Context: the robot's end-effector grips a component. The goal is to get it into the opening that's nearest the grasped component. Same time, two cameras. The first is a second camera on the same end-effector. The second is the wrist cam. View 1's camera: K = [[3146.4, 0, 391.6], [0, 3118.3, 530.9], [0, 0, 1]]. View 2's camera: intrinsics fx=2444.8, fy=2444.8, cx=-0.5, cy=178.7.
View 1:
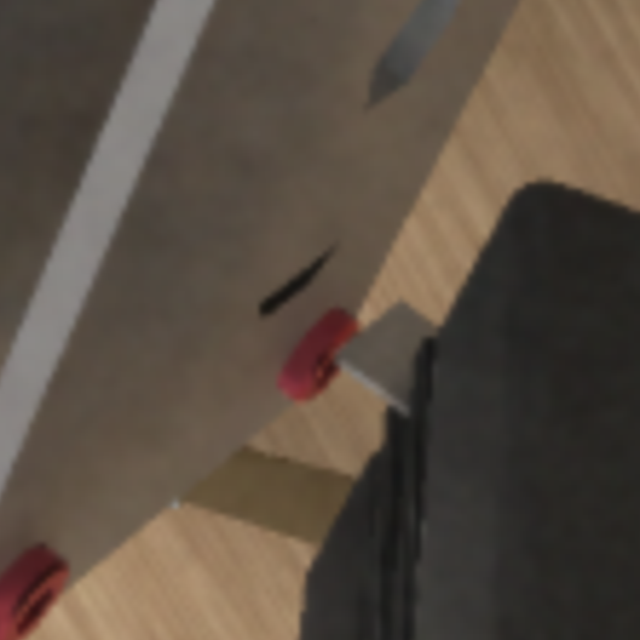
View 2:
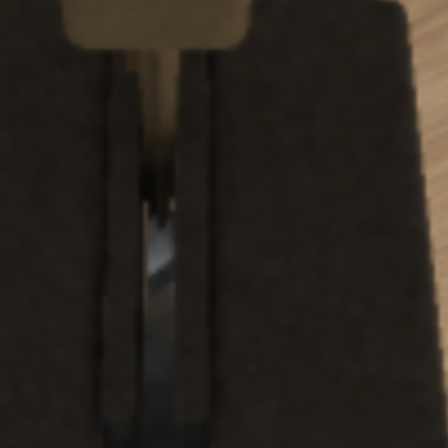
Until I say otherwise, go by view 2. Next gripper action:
It's lined up and straight, so slide it straight in.
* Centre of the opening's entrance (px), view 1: (293, 287)
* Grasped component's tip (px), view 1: (362, 336)
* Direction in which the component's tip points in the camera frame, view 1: [-0.79, -0.59, 0.16]
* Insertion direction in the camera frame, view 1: [-0.79, -0.59, 0.16]
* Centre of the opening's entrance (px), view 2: (164, 246)
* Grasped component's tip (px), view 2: (160, 230)
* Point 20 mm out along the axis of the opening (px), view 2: (163, 145)
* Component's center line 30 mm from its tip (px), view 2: (158, 60)
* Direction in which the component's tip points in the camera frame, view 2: [0.07, 0.31, 0.95]
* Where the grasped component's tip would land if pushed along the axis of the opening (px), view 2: (160, 248)
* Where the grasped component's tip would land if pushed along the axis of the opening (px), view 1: (293, 285)
